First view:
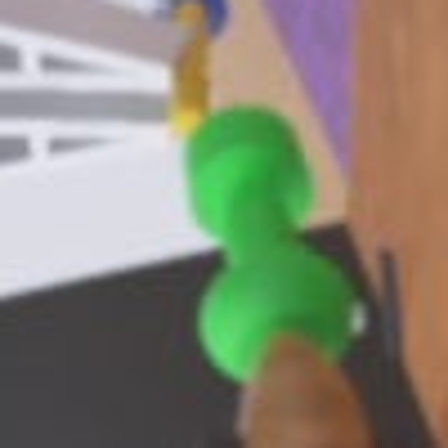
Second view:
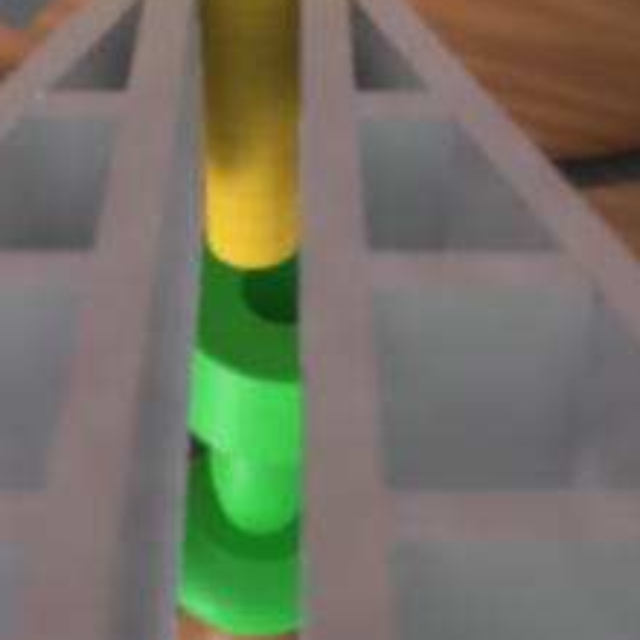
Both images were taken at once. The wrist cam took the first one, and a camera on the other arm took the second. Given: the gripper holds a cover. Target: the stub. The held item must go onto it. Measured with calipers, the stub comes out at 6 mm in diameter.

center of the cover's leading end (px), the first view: x=241, y=154
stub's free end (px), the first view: x=190, y=127
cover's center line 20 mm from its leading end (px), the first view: x=262, y=245
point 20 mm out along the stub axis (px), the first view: x=190, y=199
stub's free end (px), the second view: x=254, y=242
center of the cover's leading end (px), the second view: x=284, y=289
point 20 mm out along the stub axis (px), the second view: x=257, y=440
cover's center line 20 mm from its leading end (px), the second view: x=266, y=446
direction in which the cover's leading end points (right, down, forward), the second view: [0.10, -0.68, -0.72]
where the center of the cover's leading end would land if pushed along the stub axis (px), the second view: x=284, y=172
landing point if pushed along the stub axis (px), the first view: x=237, y=115
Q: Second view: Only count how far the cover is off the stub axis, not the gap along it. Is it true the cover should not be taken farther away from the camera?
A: Yes
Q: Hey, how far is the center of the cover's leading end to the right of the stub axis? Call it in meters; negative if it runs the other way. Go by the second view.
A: 0.0021
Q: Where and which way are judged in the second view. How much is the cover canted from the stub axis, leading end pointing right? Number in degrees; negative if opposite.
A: 4.1
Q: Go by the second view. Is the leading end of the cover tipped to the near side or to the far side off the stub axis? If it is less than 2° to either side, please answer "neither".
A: near side
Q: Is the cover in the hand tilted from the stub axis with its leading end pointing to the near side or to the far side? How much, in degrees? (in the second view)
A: 5.6° to the near side
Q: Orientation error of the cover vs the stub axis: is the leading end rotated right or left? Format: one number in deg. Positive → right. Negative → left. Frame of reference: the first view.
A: -5.4
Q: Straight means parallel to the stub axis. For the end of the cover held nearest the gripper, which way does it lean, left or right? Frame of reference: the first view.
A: right
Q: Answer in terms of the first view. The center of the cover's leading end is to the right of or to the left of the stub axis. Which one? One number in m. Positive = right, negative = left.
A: 0.0070
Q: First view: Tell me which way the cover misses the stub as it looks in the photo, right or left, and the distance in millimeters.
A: Right, 7.0 millimeters
